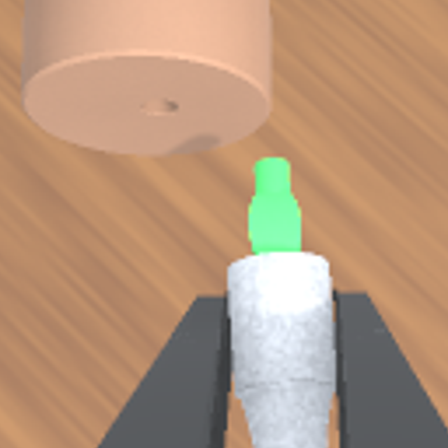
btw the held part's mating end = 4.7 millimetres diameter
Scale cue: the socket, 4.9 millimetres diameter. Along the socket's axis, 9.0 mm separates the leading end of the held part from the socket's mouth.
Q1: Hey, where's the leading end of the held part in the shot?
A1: (271, 164)

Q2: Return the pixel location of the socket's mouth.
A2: (159, 107)

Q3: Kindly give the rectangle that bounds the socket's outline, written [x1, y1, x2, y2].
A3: [142, 100, 177, 114]

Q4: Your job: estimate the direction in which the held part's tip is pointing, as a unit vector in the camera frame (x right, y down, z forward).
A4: [-0.07, -0.96, 0.27]

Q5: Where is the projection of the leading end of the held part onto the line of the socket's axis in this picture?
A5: (159, 168)

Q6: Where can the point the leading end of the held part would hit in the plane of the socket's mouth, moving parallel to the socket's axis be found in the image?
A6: (270, 103)

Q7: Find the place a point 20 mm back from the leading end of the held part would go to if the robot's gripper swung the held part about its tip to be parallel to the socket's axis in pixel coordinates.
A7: (273, 306)

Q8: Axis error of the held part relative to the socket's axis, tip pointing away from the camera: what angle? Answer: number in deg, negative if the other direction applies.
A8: +0.3

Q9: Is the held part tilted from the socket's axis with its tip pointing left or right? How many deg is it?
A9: 2.7° left

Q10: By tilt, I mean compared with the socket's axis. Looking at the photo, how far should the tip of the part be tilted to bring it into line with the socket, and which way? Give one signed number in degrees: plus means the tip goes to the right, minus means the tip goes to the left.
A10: 2.7°

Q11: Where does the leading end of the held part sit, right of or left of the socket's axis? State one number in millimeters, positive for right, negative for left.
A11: +15.2
